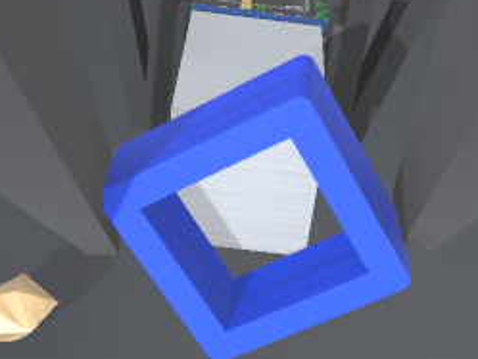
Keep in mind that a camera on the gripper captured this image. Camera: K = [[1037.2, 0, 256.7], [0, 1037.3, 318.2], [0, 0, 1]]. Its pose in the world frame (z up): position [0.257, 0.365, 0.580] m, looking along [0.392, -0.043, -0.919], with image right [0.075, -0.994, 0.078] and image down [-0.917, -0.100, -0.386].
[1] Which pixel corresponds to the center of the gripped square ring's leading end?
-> (262, 191)
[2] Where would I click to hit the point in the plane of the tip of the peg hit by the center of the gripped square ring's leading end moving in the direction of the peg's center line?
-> (262, 187)
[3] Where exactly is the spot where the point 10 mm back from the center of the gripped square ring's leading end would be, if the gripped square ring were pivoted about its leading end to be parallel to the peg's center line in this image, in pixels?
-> (260, 235)
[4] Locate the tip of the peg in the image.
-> (241, 185)
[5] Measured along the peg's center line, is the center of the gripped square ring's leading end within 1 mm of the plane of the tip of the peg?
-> yes
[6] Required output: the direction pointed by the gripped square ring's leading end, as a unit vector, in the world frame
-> [0.86, -0.05, -0.50]
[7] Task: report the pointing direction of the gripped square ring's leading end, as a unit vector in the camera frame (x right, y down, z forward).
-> [0.07, -0.59, 0.80]
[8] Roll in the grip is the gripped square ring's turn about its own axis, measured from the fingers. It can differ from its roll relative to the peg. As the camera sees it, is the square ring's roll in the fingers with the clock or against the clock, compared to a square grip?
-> against the clock
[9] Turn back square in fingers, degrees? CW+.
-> +29°
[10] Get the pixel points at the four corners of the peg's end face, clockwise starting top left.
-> (171, 107), (327, 126), (305, 256), (161, 240)
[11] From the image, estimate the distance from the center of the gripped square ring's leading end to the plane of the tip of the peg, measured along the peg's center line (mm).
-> 1
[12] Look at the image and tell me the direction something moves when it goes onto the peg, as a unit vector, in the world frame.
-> [0.86, 0.00, -0.50]
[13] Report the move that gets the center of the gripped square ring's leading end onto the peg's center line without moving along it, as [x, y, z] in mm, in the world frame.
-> [0.0, 2.6, 0.0]
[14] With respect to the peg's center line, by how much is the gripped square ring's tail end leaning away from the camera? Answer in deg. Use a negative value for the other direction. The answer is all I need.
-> 0
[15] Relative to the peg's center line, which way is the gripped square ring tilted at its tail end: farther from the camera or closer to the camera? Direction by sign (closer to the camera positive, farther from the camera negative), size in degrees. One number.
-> 0
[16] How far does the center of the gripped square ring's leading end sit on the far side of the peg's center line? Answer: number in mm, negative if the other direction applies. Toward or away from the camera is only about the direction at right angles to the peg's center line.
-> 0
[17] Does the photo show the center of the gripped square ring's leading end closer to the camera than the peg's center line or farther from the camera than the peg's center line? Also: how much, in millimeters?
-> 0 mm
